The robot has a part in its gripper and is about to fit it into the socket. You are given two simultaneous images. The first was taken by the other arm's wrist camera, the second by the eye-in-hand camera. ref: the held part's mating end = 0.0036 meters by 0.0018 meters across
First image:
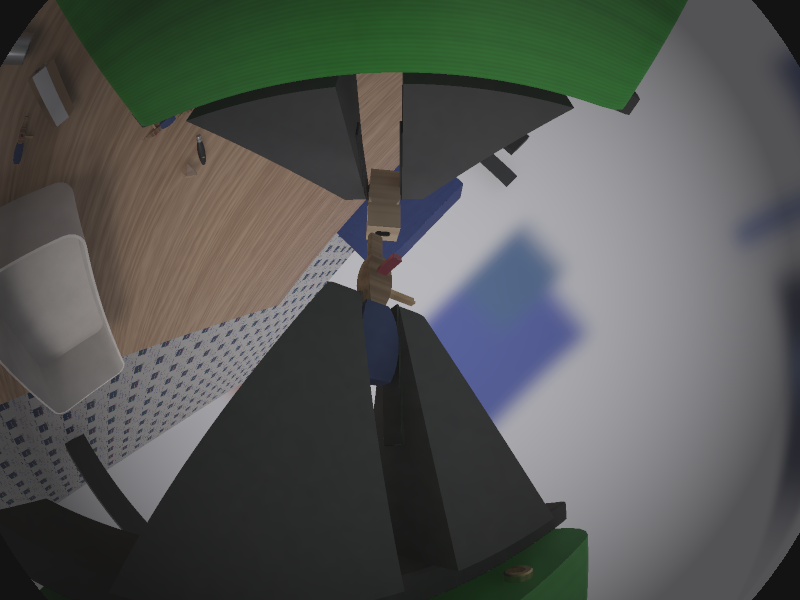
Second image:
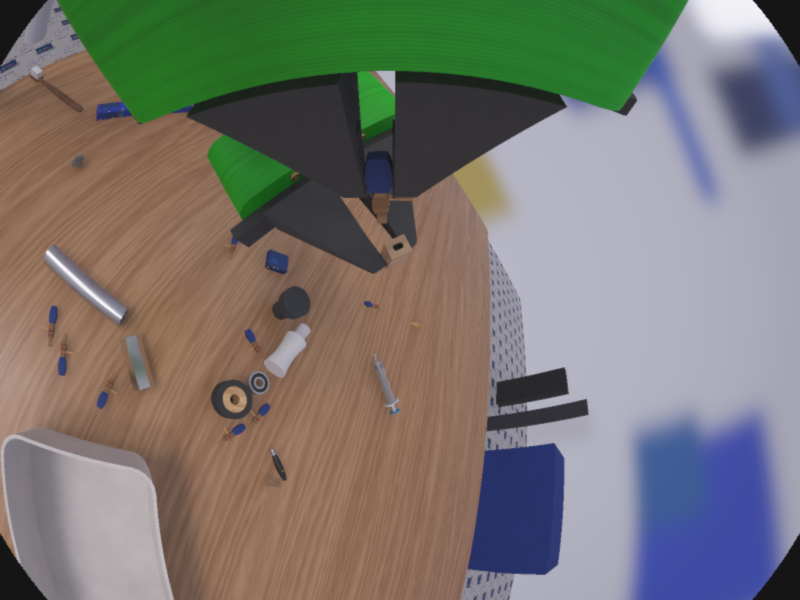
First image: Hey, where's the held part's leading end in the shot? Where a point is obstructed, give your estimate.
[375, 236]
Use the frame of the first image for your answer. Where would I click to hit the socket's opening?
[382, 233]
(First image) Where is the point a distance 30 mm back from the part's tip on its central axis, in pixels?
[373, 353]
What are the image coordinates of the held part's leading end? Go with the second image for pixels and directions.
[382, 221]
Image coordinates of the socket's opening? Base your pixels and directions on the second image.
[398, 246]
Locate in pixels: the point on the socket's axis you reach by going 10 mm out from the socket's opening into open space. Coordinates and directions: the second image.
[401, 239]
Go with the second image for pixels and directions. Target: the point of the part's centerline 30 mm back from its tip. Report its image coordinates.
[378, 168]
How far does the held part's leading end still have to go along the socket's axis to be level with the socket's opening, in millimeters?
7 mm
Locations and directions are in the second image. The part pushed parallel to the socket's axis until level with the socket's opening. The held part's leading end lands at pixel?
[380, 227]
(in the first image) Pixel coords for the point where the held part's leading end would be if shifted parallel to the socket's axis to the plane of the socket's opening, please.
[376, 212]
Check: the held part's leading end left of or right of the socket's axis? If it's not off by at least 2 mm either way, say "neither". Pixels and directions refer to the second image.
left
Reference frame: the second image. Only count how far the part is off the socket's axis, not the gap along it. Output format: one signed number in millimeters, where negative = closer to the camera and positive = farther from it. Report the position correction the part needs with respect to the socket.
-5
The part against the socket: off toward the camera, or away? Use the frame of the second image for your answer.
away
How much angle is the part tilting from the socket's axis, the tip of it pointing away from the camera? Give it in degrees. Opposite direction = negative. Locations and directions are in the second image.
-9.3
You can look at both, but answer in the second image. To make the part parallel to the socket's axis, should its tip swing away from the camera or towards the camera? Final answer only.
away
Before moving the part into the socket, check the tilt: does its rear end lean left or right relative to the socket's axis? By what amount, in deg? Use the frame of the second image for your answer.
left, 10.4°
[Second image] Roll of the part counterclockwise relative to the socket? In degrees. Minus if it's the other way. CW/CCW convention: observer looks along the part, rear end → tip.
-28.1
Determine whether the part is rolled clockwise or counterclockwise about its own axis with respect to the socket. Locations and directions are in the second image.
clockwise
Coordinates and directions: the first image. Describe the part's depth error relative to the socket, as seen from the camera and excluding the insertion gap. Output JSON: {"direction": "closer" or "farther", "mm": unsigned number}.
{"direction": "closer", "mm": 10}
